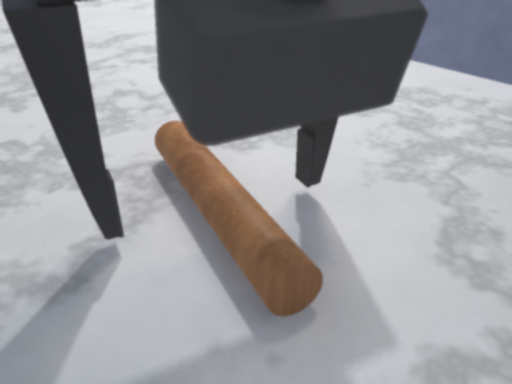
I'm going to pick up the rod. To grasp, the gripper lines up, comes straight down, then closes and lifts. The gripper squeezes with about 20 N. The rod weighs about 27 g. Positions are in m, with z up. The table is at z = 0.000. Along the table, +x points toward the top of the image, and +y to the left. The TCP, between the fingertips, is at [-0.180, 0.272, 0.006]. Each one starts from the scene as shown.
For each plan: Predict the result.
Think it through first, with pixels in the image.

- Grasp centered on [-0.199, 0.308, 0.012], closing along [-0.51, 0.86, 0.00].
Open fingertips: [8, 251] and [219, 189]
Their height above the table: 0.012 m
Way in: a finger hits the rod at [214, 168].
Answer: A finger hits the rod on the way in.

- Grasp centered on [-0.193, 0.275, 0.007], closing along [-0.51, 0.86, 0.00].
Open fingertips: [107, 253] and [293, 192]
Their height above the table: 0.007 m
Way in: clear.
The fingers overlap it by 0.014 m from their tips.
Width at the pads: 0.022 m
Once gripped, the pads press on it about 5° from head-on.
Weight: about 27 g
Center of mass: [219, 195], 0.010 m horizontally from the middle of where it's gripped
The pads can hold that.
Answer: It's held firmly, and lifts cleanly.

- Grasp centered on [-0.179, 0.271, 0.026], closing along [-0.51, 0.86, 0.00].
Open fingertips: [118, 191] and [300, 142]
Their height above the table: 0.026 m
Way in: clear.
Between the pads: nothing. They close 0.005 m short of it.
Answer: The fingers miss it, and close on air.

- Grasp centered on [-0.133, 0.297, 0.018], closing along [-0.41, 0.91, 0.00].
Open fingertips: [90, 151] and [250, 122]
Their height above the table: 0.018 m
Way in: clear.
The fingers overlap it by 0.003 m from their tips.
They meet a corner or a slope.
That's too steep for friction to hold.
Answer: It slips out of the fingers as they lift.

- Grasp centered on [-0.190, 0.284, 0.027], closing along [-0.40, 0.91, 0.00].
Open fingertips: [70, 196] and [278, 154]
Their height above the table: 0.027 m
Way in: clear.
Between the pads: nothing. They close 0.006 m short of it.
Answer: The fingers miss it, and close on air.
